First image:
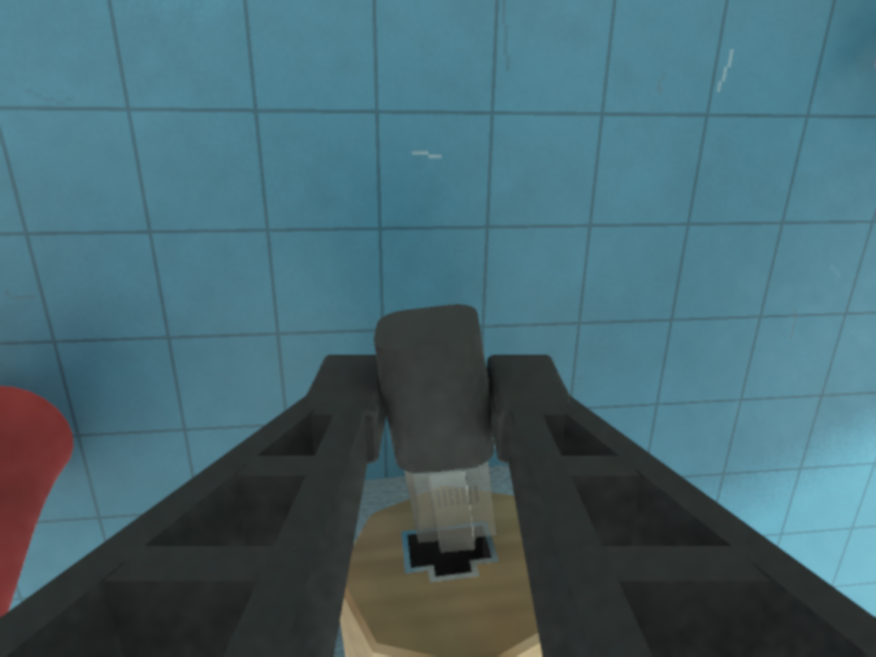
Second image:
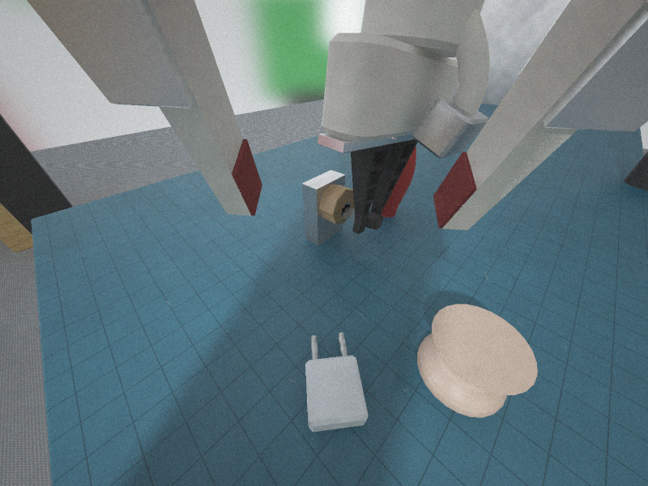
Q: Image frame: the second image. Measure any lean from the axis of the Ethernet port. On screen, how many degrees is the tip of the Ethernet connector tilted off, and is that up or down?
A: 7°, down

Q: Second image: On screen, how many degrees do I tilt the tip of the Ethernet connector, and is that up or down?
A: 7°, up

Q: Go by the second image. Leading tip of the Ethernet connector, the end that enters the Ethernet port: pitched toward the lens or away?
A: Toward the lens

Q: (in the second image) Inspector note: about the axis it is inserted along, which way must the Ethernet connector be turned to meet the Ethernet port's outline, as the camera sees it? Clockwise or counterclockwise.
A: counterclockwise

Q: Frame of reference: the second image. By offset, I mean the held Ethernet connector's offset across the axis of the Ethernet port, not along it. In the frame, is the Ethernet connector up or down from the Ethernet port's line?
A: It's down from the line in the frame.

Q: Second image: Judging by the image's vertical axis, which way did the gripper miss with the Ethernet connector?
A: Down
